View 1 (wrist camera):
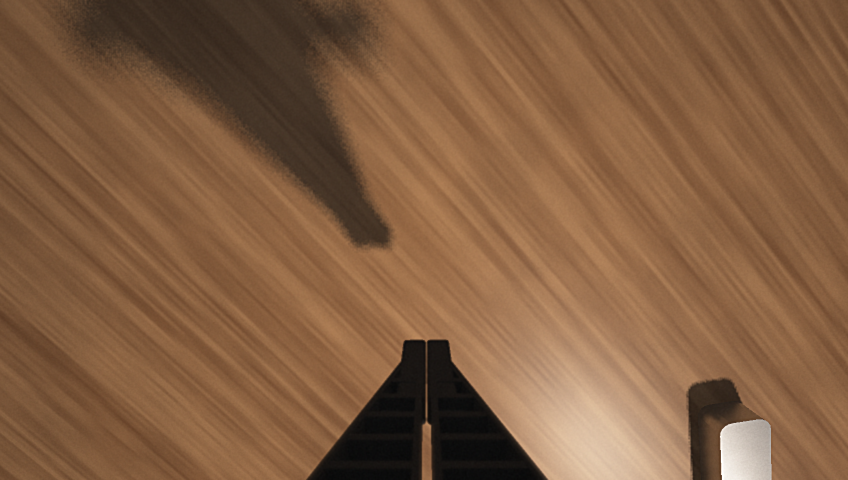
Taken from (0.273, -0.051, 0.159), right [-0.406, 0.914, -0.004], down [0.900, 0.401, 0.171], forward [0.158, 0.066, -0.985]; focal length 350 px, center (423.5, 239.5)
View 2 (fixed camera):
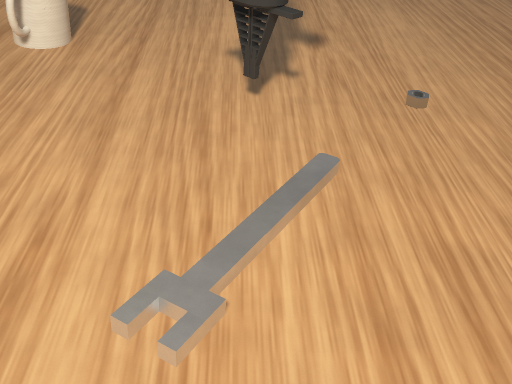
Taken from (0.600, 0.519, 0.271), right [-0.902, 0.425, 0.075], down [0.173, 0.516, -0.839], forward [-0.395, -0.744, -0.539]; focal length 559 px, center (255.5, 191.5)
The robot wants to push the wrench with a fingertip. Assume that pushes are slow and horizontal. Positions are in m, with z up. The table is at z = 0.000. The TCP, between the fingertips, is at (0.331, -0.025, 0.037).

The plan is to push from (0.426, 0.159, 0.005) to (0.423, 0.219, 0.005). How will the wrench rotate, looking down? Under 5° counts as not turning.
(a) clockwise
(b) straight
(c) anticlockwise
a
